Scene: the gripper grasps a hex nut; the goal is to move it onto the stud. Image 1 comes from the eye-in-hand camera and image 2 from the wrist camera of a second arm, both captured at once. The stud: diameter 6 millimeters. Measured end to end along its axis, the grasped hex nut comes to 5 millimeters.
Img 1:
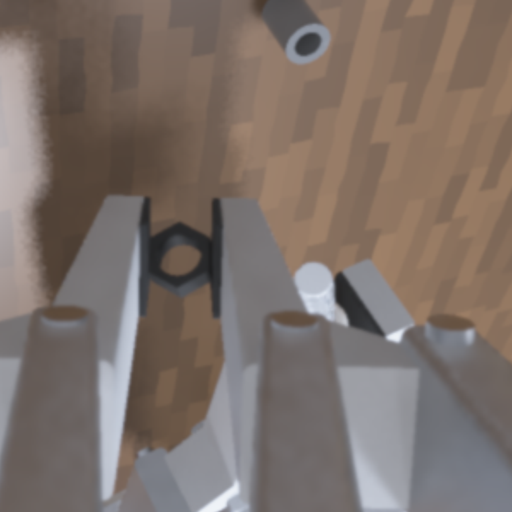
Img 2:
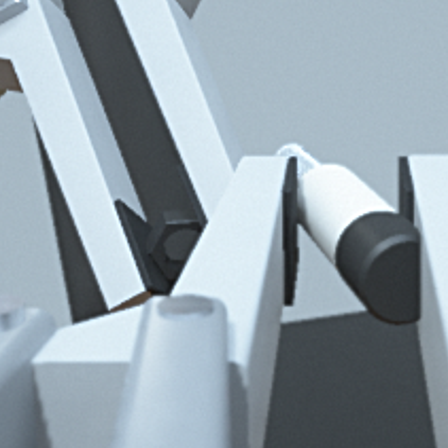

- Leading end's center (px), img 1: (182, 265)
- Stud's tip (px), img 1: (313, 279)
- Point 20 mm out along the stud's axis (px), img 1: (306, 224)
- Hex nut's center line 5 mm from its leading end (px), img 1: (178, 254)
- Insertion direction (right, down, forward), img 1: [0.19, 0.48, 0.86]
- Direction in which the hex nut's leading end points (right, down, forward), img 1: [0.16, 0.44, 0.88]
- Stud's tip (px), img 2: (291, 162)
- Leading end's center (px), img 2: (185, 251)
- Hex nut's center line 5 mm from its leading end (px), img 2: (181, 239)
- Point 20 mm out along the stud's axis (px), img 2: (264, 134)
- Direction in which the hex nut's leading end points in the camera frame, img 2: [0.25, 0.25, -0.94]
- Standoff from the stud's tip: 0.4 mm
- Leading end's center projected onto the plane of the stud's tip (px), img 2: (185, 251)
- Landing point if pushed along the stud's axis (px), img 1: (183, 266)

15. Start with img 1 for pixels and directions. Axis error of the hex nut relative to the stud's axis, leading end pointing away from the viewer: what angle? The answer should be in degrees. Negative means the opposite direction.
3

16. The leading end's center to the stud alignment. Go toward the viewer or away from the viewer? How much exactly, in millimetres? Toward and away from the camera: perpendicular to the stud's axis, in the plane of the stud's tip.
7.8 mm toward

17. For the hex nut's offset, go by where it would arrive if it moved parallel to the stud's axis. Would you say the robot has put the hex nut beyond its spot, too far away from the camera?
Yes

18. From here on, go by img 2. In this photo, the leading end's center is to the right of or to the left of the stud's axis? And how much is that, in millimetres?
16.3 mm left

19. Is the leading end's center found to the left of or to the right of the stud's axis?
Left
